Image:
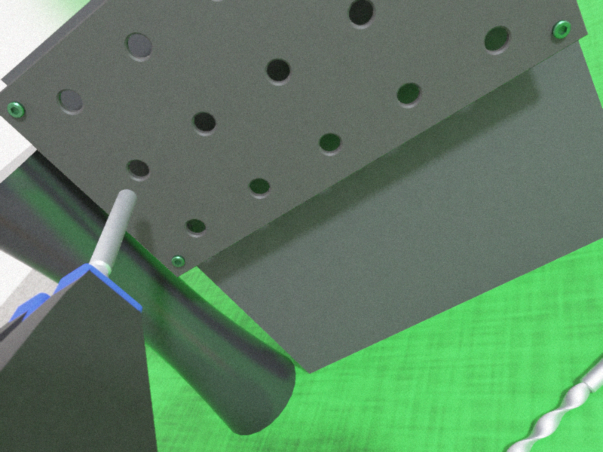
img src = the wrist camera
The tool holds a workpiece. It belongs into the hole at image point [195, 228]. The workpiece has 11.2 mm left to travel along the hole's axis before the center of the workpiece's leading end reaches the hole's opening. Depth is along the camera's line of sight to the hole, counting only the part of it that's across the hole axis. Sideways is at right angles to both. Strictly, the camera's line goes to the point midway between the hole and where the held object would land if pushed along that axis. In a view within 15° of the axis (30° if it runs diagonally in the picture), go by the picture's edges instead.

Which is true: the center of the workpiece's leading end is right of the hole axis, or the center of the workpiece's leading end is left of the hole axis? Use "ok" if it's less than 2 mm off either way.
left
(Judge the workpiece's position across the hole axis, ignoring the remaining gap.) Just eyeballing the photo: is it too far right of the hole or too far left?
It's too far left.
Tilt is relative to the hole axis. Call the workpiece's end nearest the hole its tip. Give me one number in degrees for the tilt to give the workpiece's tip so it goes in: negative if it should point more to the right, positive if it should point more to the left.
-3°
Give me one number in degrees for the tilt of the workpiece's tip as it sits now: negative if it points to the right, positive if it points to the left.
+3°
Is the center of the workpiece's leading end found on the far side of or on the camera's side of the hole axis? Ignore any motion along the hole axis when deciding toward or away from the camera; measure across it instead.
camera's side
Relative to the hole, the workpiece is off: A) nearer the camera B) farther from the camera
A
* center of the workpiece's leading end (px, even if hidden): (127, 196)
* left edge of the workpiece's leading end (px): (120, 193)
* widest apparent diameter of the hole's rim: 20 px
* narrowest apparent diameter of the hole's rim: 16 px
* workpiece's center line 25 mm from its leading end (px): (105, 254)
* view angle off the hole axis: 36°
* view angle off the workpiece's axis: 34°
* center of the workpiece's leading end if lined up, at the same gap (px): (189, 250)
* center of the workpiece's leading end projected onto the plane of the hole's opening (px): (138, 175)
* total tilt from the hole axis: 3°
